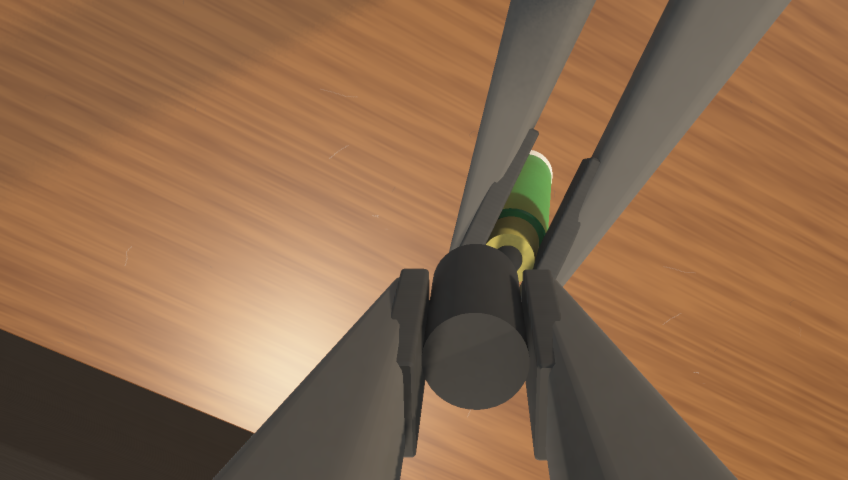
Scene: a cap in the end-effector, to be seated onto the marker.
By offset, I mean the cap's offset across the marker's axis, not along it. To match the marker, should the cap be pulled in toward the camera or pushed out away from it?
Pushed out
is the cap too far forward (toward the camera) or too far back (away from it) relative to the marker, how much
too far forward, 3.7 mm
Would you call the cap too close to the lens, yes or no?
Yes
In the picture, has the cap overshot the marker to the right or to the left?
It has overshot to the left.
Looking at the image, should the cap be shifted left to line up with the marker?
No
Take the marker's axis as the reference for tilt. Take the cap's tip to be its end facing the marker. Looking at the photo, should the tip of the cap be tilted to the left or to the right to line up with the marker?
To the right.
